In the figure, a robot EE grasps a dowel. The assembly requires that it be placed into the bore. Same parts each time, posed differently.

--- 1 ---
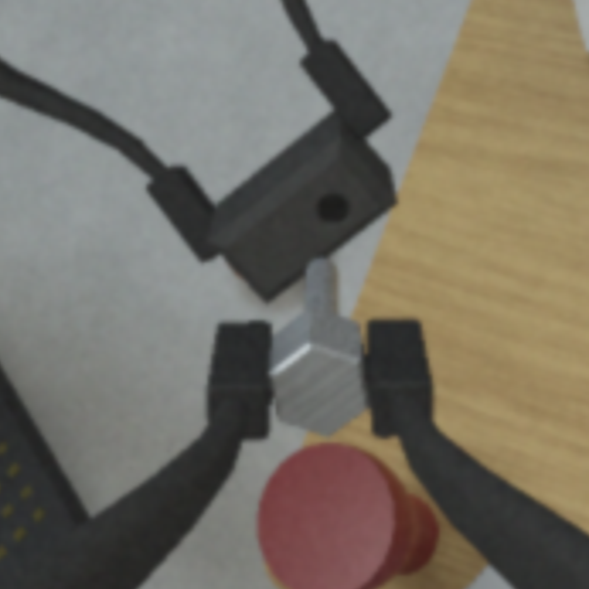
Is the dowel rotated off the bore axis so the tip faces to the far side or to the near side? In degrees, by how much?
0°

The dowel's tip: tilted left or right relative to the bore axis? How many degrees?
1° right

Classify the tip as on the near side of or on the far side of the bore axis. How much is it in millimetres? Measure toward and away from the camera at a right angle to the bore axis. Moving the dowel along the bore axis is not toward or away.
0.4 mm to the near side

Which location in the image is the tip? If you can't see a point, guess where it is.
(322,272)

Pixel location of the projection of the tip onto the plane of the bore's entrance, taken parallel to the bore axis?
(320,208)

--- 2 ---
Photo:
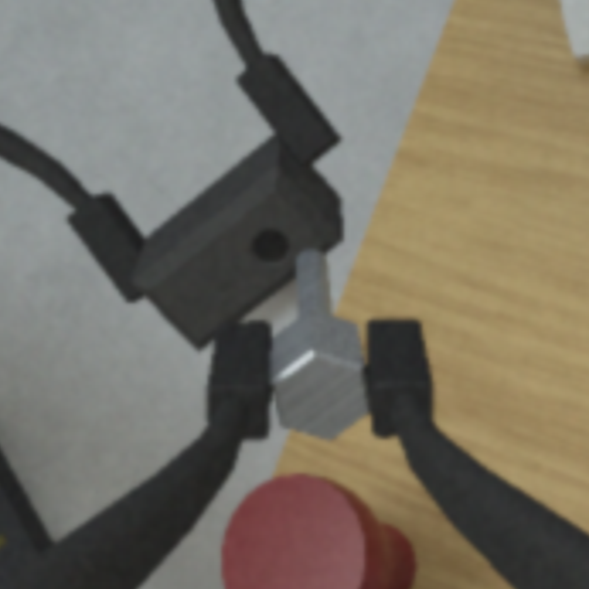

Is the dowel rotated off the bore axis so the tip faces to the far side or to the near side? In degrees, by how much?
3° to the near side

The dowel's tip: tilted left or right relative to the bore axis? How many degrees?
2° left

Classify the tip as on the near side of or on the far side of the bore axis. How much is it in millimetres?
0.6 mm to the far side

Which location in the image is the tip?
(311,263)

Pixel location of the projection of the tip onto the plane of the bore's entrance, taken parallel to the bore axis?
(311,253)
